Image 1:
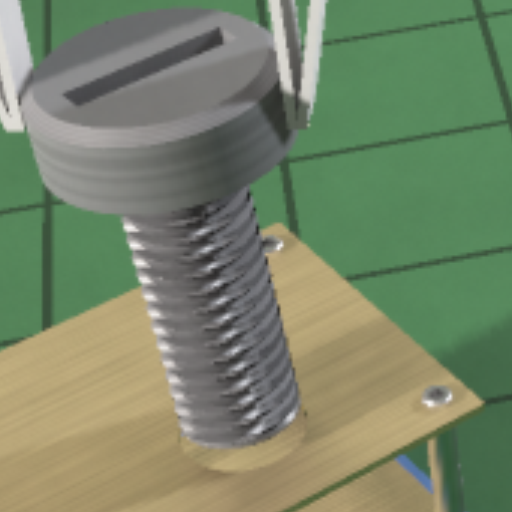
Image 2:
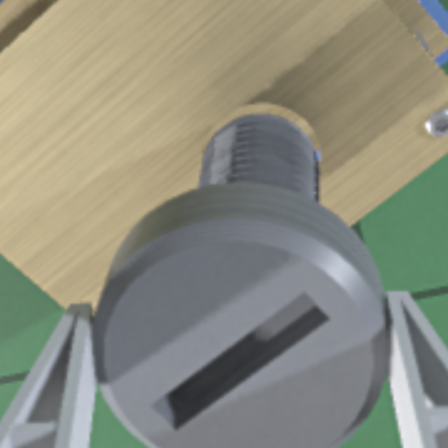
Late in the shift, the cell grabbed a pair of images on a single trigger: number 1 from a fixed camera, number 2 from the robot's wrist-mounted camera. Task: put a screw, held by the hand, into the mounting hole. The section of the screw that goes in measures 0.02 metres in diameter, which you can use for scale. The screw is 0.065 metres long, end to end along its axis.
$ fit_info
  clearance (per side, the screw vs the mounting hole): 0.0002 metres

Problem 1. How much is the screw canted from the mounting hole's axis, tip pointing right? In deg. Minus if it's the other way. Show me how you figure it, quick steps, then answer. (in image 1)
Tip at [241, 413]
50 mm back along its center line: [172, 152]
If it were straight, that would be at [194, 165]
The difference has a component of 19.4 px left
At about 6.97 px/mm, that's 19.4 / 6.97 = 2.8 mm
Its rear end leans asin(2.8 / 50) = 3° that way, so its tip points right
Answer: +3
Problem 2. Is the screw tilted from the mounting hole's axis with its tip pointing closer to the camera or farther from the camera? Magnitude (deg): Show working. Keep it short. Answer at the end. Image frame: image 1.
Tip at [241, 413]
50 mm back along its center line: [172, 152]
If it were straight, that would be at [194, 165]
The difference has a component of 17.9 px farther from the camera
At about 3.97 px/mm, that's 17.9 / 3.97 = 4.5 mm
Its rear end leans asin(4.5 / 50) = 5° that way, so its tip points closer to the camera
Answer: closer, 5 degrees
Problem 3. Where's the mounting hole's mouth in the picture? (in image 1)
[243, 427]
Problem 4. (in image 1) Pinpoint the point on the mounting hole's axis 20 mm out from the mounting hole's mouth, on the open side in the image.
[226, 333]
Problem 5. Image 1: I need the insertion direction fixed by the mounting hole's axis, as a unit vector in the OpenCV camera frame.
[-0.02, 0.76, 0.64]
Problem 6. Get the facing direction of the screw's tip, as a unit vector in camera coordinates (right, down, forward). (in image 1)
[0.06, 0.81, 0.59]
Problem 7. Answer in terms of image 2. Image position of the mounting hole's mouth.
[261, 159]
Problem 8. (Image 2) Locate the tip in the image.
[261, 166]
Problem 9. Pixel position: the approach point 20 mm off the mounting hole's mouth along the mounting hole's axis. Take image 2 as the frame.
[265, 215]
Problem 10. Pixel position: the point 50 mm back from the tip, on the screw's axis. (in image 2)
[245, 307]
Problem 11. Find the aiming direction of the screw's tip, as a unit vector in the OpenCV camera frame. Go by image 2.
[0.02, -0.50, 0.86]
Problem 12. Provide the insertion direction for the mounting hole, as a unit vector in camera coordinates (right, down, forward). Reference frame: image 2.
[-0.06, -0.56, 0.82]
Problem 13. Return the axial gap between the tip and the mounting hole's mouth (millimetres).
2.9 mm
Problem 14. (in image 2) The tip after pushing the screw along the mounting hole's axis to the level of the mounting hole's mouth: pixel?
[261, 158]
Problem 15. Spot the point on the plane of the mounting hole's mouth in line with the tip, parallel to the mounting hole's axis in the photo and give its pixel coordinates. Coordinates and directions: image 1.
[243, 426]
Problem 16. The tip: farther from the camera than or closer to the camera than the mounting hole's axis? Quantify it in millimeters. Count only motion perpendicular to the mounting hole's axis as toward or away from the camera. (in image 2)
closer, 0.1 mm
